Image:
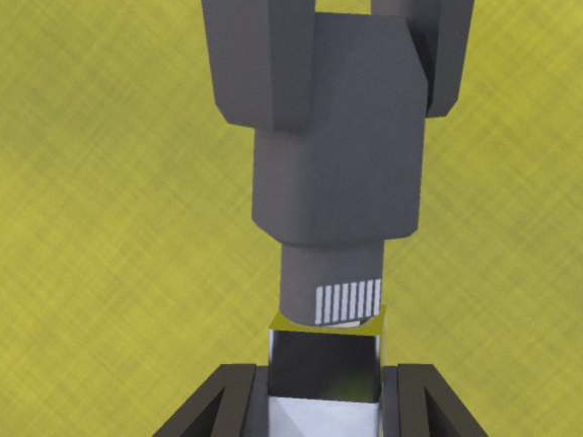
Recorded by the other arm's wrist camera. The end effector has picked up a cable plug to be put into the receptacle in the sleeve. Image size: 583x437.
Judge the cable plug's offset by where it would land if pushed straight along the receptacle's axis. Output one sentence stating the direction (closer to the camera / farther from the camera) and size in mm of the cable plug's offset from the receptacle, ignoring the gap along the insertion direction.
The cable plug is 30.0 mm closer to the camera.
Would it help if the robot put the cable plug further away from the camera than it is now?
Yes
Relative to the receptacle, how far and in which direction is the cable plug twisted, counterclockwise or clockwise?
It's twisted 34° counterclockwise.
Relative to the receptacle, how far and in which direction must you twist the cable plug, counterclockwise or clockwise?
Twist it 34° clockwise.
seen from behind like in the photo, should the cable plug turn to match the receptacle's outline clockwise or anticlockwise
clockwise
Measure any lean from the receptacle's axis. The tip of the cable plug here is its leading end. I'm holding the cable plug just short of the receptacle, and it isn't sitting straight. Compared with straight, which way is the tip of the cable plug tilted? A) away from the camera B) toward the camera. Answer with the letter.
A
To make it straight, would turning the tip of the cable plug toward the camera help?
Yes
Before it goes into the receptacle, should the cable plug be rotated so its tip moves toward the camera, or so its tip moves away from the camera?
It should be rotated so its tip moves toward the camera.
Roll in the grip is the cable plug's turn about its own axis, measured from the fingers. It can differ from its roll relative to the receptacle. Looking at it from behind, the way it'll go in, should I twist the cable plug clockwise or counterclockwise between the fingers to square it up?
counterclockwise
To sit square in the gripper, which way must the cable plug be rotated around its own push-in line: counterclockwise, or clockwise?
It must be rotated counterclockwise, by 15 degrees.
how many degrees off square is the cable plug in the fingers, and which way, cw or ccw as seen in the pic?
15° cw
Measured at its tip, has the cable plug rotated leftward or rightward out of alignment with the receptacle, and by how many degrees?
Leftward, 2°
